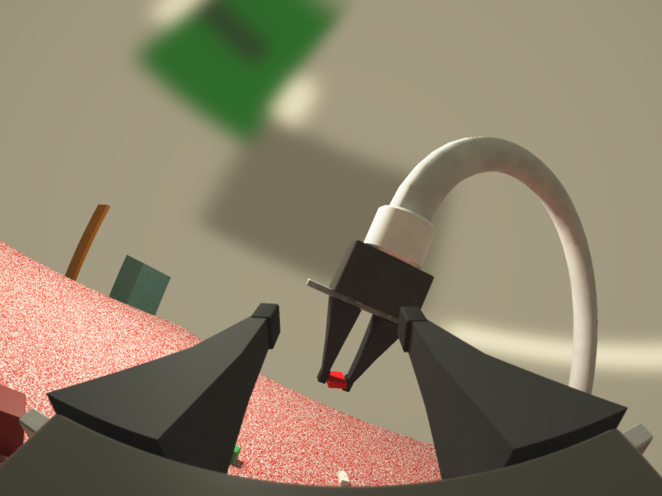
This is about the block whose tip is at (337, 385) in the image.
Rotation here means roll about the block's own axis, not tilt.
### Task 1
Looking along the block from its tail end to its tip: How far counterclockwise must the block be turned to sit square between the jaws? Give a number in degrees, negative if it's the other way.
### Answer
18

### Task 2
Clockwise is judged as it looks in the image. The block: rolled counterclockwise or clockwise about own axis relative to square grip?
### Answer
counterclockwise
